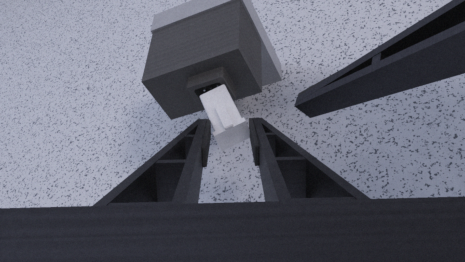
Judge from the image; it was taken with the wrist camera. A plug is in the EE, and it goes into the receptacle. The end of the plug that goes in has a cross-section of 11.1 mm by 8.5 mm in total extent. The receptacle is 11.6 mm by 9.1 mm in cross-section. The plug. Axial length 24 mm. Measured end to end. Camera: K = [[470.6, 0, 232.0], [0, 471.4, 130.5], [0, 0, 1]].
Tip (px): (215,96)
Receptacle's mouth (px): (211,93)
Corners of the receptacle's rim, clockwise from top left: (193,90), (219,81), (229,97), (203,105)
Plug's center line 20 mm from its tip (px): (230,129)
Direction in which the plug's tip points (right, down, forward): [-0.31, -0.65, 0.70]
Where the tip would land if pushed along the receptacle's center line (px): (215,92)
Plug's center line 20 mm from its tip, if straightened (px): (212,134)

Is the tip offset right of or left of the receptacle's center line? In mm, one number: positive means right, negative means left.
1.6

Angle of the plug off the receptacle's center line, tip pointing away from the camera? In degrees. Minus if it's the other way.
7

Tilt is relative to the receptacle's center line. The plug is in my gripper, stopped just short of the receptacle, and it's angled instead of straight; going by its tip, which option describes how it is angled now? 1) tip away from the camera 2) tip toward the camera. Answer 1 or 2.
1

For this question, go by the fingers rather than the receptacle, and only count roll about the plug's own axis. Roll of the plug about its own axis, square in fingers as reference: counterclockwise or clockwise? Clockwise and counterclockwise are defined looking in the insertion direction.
Counterclockwise

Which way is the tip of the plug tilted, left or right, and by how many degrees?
Left, 19 degrees

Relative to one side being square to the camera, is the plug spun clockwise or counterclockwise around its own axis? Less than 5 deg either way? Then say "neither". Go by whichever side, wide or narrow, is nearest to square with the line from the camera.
neither

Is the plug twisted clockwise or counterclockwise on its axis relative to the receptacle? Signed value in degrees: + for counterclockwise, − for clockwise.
-6
